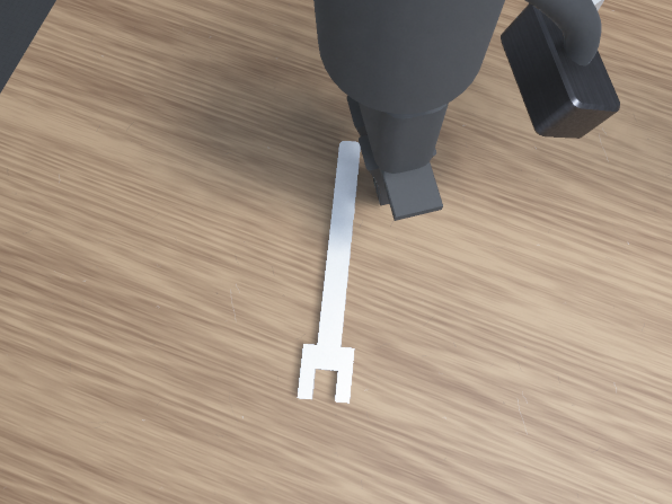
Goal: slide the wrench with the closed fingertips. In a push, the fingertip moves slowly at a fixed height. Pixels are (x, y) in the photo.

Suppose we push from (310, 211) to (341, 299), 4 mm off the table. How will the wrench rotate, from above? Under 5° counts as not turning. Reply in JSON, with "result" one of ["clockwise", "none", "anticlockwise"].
{"result": "none"}
